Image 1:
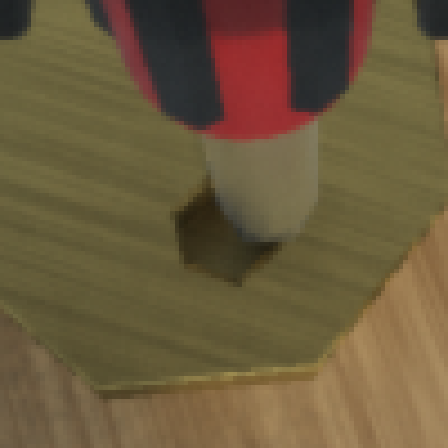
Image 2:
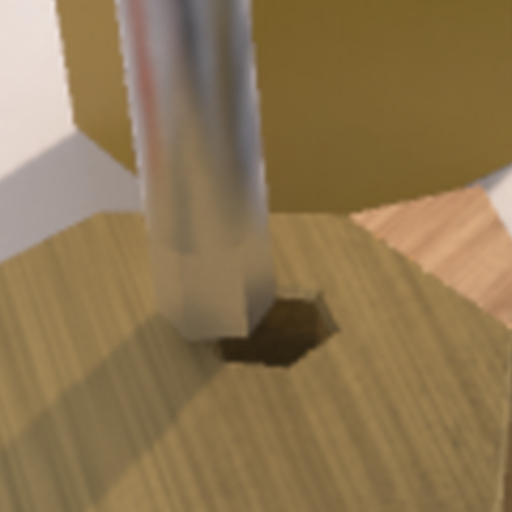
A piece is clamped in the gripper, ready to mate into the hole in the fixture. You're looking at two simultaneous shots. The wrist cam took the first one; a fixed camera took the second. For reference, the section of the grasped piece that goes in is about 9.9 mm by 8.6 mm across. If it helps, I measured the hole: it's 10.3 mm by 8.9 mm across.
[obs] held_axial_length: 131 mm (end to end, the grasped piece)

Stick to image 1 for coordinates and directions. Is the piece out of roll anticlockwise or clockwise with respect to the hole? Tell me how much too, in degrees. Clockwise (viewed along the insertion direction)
17° anticlockwise
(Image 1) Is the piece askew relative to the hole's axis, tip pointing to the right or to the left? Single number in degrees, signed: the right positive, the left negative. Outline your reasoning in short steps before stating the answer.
Tip at (268, 199)
50 mm back along its center line: (254, 97)
If it were straight, that would be at (279, 105)
The difference has a component of 24.8 px to the left
At about 12.57 px/mm, that's 24.8 / 12.57 = 2.0 mm
Its upper end leans asin(2.0 / 50) = 2° that way, so its tip points to the right
Answer: 2
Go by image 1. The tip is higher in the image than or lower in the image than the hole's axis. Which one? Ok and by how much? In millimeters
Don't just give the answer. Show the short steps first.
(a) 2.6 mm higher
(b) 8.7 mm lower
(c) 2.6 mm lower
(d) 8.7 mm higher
Tip at (268, 199), hole at (227, 226)
Gap along the axis ≈ 0.3 mm
Pushed straight in, it lands at (268, 200)
Its miss has a component of 26.1 px toward the top of the picture
Scale that way ≈ 10.15 px/mm
Offset = 26.1 / 10.15 = 2.6 mm
Answer: a
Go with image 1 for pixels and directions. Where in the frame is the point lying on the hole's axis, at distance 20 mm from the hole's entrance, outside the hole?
(228, 196)
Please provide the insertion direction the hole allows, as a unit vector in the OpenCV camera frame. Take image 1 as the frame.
[0.00, 0.36, 0.93]
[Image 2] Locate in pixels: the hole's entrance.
(269, 324)
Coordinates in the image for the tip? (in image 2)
(216, 309)
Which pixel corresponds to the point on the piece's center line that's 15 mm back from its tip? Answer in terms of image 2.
(201, 166)
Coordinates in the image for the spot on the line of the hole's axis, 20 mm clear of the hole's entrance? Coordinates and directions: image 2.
(248, 124)
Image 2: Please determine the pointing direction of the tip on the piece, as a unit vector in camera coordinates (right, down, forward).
[0.02, 0.75, 0.66]
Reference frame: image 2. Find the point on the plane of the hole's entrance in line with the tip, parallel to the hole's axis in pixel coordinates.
(217, 312)
